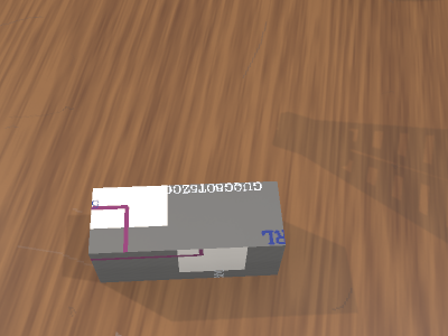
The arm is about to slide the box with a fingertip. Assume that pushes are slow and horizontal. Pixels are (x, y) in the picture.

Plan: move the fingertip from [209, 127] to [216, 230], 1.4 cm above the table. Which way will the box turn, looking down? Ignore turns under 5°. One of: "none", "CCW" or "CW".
CW
